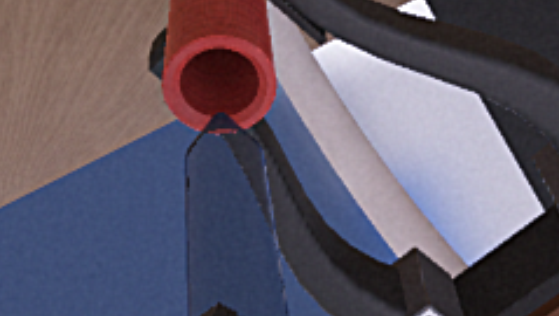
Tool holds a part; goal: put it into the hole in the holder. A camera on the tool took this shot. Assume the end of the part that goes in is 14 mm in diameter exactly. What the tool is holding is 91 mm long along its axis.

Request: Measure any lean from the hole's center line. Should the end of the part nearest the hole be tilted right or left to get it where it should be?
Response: right
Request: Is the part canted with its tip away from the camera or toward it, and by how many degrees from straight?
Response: Tip toward the camera, 2°
